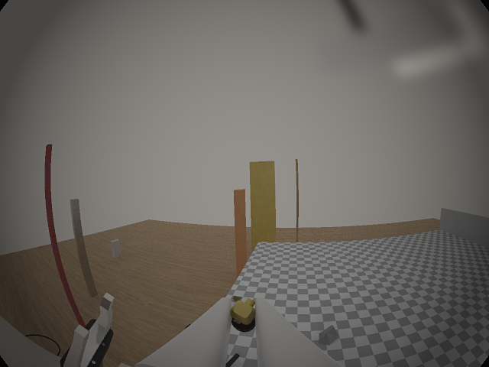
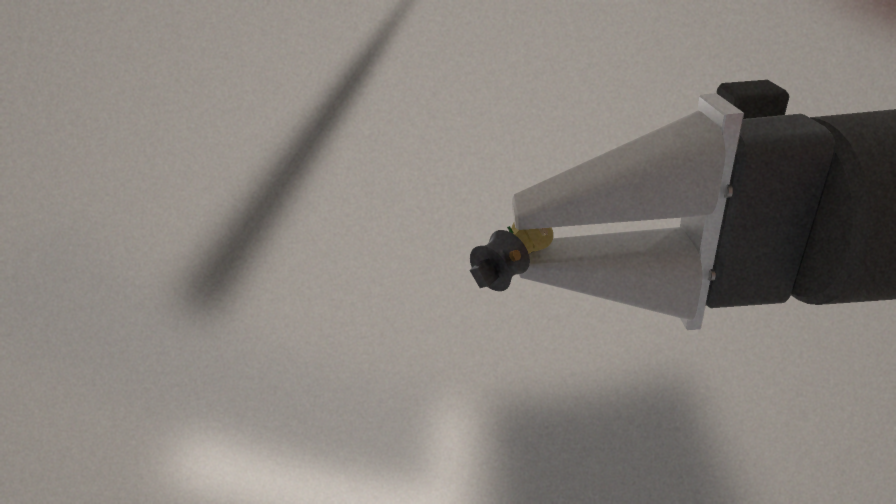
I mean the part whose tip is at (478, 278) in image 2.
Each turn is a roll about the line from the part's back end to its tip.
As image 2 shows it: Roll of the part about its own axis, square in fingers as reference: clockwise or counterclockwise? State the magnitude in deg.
32 degrees counterclockwise
